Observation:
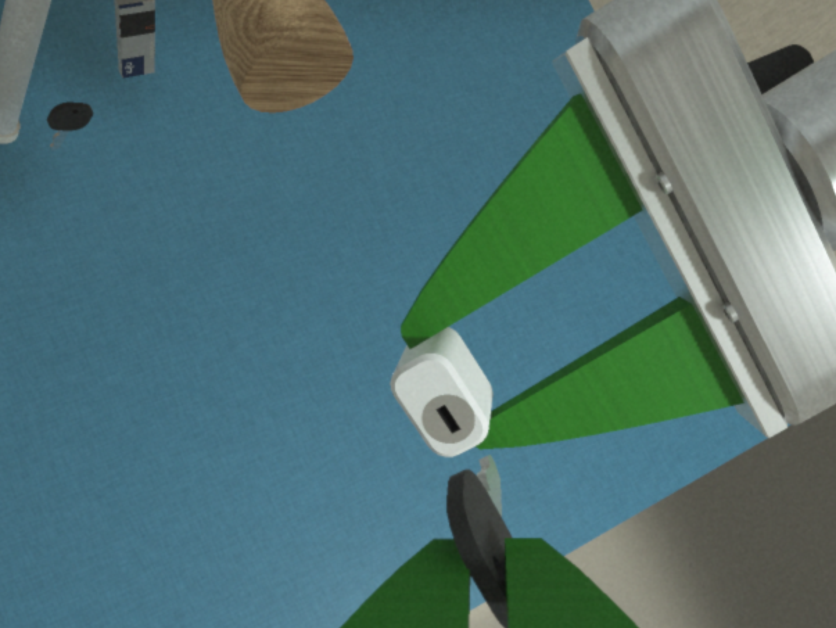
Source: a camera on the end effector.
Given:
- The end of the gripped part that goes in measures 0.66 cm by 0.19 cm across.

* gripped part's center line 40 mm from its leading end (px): (490, 571)
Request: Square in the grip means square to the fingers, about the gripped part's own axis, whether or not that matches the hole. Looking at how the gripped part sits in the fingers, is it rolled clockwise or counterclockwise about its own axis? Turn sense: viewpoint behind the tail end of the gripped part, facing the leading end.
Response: counterclockwise
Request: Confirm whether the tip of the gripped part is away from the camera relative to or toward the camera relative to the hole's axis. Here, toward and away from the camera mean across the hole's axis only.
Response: toward
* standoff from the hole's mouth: 2.7 cm
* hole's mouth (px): (448, 419)
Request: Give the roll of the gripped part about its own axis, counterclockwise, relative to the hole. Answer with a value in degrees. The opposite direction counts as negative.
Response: -4.1
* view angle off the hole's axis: 24.4°
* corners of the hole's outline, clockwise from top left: (435, 409), (444, 404), (461, 429), (451, 433)
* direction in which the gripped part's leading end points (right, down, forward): [0.02, -0.33, 0.94]
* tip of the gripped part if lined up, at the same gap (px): (435, 473)
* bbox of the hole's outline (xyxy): [435, 404, 461, 433]
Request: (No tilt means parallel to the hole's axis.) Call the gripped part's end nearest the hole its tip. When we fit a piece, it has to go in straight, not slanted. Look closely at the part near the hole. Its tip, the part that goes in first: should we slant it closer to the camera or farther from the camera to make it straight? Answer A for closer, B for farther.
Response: A
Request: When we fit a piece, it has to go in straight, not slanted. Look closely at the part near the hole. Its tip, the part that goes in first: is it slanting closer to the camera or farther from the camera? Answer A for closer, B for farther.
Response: B
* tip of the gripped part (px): (488, 460)
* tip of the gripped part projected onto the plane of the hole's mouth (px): (494, 407)
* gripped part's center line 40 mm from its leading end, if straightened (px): (474, 579)
